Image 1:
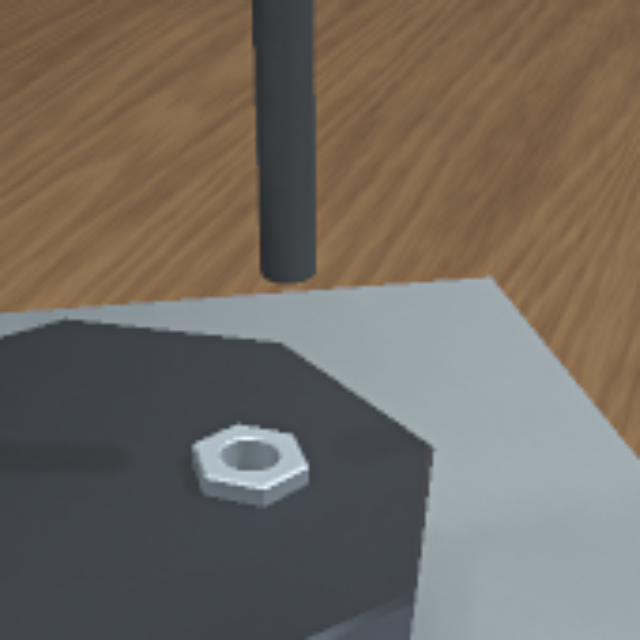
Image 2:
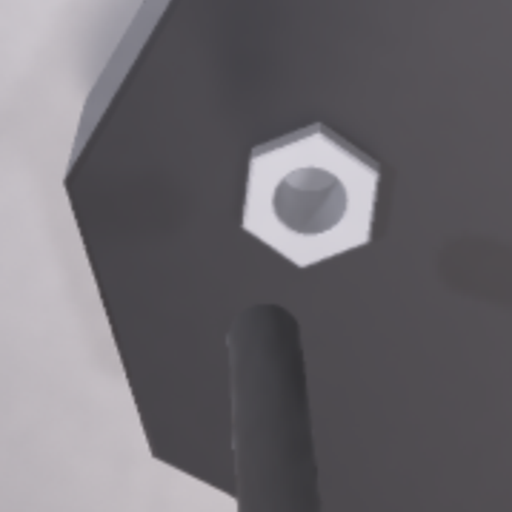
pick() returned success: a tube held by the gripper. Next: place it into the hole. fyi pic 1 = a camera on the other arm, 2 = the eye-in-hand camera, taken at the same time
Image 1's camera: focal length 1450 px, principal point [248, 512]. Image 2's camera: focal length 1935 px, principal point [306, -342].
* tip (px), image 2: [264, 336]
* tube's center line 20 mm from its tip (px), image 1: [285, 131]
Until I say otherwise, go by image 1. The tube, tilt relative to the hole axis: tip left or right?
right
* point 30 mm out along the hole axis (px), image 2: [311, 336]
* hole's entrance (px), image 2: [310, 202]
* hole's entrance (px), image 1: [250, 454]
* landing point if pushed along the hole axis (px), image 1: [279, 445]
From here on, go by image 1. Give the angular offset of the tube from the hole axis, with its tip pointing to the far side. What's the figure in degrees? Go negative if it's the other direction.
1
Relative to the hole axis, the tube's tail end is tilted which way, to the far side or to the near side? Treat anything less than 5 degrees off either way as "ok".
ok
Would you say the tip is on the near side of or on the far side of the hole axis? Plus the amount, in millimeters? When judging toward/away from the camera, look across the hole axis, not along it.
far side, 2.8 mm
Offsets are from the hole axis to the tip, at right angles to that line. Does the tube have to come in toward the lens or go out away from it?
in
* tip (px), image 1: [288, 271]
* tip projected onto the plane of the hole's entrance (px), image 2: [269, 210]
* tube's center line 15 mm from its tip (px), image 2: [271, 418]
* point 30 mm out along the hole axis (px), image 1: [257, 268]
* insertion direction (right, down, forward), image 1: [-0.03, 0.82, 0.57]
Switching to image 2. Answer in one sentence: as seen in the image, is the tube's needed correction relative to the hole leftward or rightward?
Its needed correction is rightward.
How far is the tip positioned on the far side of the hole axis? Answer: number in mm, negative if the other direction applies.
1.1
